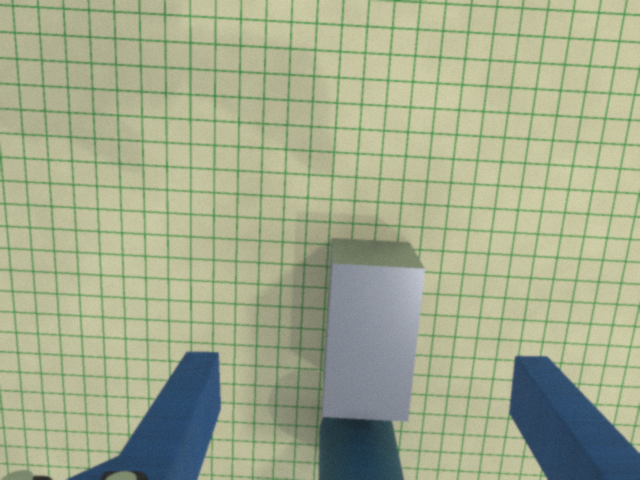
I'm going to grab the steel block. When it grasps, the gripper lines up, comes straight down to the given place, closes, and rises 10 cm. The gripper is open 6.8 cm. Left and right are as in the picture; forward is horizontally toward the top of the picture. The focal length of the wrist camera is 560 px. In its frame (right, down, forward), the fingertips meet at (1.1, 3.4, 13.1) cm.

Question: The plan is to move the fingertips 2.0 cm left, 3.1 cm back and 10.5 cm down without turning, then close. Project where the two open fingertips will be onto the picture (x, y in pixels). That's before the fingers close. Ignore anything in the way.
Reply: (221, 324) and (379, 326)

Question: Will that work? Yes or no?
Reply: No
